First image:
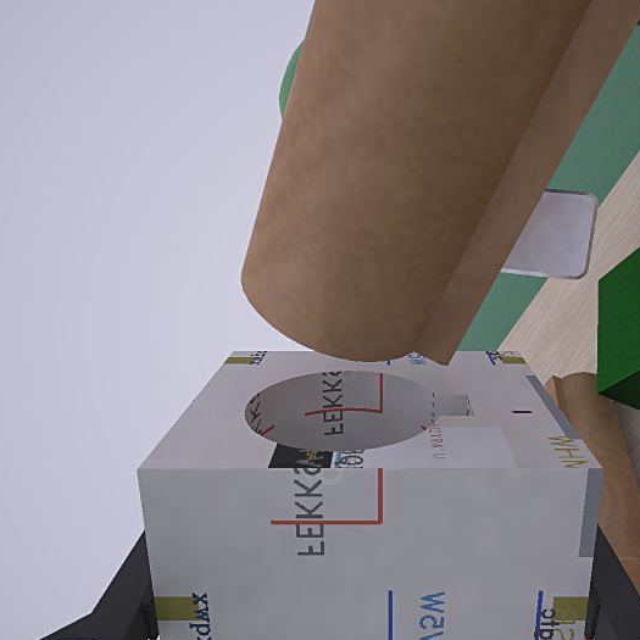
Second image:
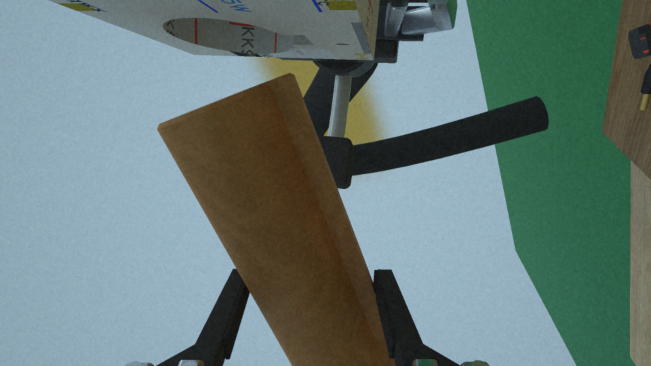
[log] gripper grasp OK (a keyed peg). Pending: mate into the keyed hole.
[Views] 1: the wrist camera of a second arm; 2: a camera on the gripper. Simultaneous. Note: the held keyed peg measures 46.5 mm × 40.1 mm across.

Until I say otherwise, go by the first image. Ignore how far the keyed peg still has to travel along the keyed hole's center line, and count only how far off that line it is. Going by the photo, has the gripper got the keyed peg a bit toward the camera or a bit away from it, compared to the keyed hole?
A bit away from the camera, 5.9 mm.
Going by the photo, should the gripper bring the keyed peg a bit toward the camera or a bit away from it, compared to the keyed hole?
A bit toward the camera, 5.9 mm.
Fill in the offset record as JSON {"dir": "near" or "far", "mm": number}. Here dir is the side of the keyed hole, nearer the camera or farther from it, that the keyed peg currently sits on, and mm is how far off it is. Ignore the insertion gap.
{"dir": "far", "mm": 5.9}
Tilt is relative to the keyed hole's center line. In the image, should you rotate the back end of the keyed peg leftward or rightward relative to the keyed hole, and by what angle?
Leftward, 19.4°
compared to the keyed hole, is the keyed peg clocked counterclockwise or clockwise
clockwise
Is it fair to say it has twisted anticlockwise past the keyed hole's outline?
No
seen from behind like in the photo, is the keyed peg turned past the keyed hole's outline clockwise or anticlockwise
clockwise
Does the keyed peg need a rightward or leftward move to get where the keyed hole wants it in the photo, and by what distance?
Rightward, 1.3 mm
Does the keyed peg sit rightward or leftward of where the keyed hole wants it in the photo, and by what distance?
Leftward, 1.3 mm
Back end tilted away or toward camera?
toward
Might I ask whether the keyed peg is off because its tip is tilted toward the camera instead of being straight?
No
